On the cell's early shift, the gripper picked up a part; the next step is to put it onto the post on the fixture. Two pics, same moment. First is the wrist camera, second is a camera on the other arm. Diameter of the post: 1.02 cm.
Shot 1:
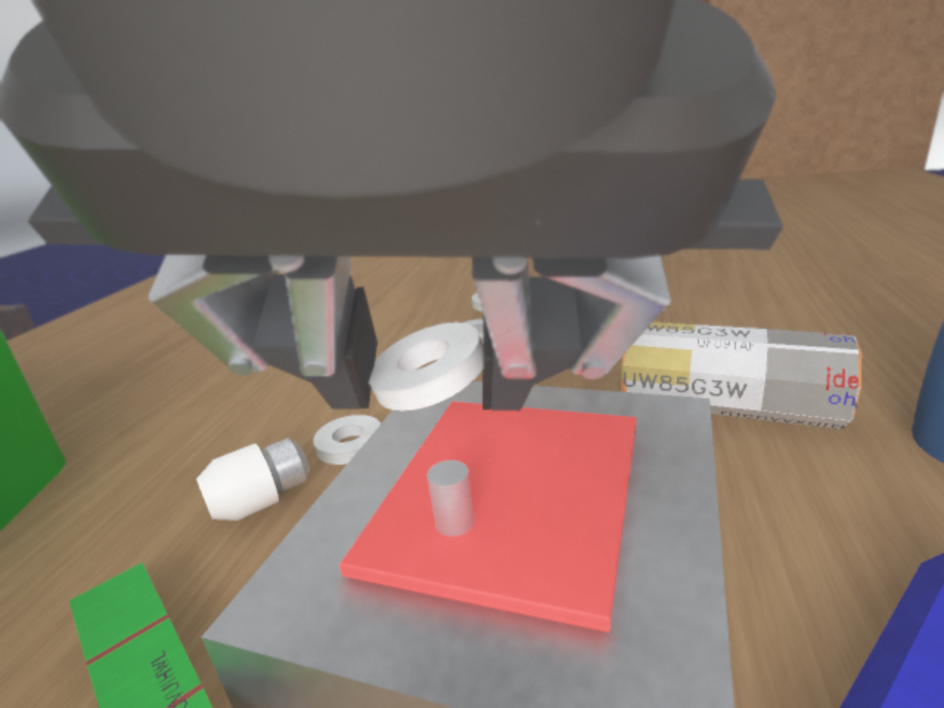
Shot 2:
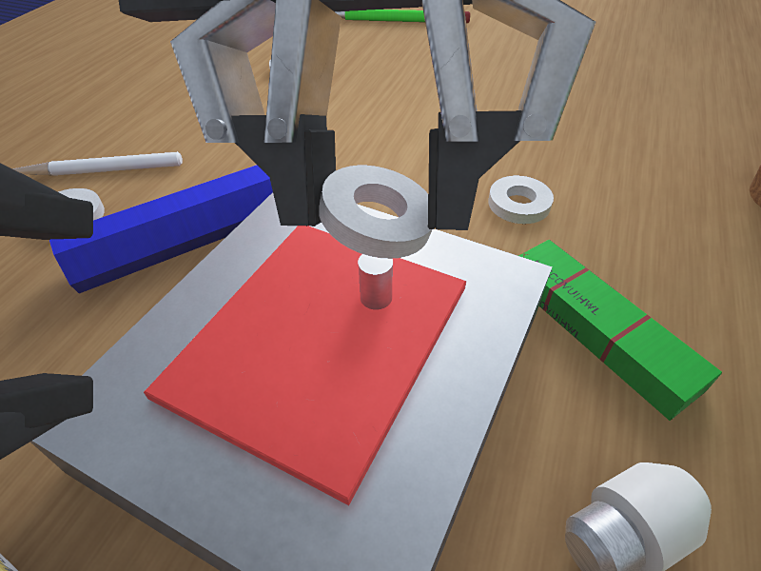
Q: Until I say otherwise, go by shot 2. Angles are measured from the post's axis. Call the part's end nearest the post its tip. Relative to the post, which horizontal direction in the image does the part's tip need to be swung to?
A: Right

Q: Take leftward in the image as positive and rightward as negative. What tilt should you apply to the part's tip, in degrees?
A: -15°

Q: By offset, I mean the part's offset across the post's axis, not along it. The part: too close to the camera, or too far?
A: Too close
